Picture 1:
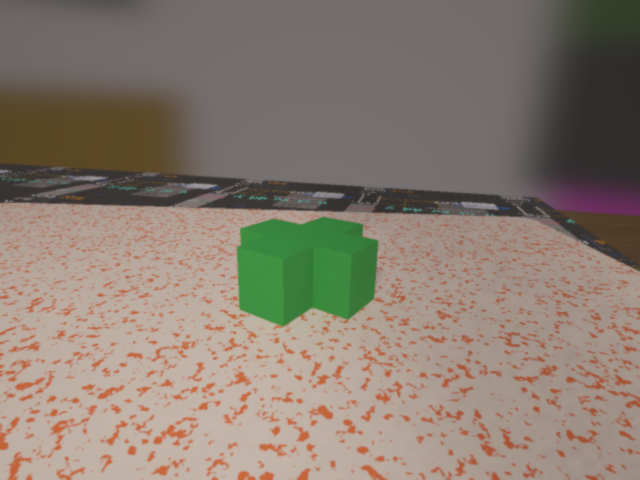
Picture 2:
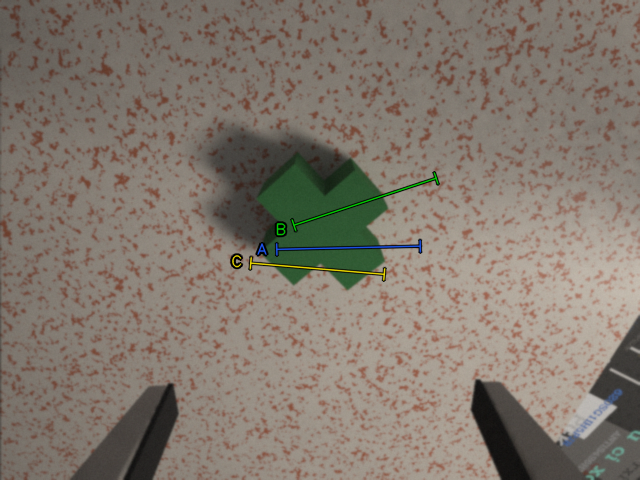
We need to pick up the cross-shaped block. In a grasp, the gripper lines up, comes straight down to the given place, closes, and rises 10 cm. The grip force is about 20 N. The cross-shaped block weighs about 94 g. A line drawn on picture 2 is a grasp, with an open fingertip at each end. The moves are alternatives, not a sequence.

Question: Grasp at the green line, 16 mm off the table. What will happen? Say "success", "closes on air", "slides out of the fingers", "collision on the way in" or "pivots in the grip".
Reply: collision on the way in

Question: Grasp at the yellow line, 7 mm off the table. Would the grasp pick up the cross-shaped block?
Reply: No
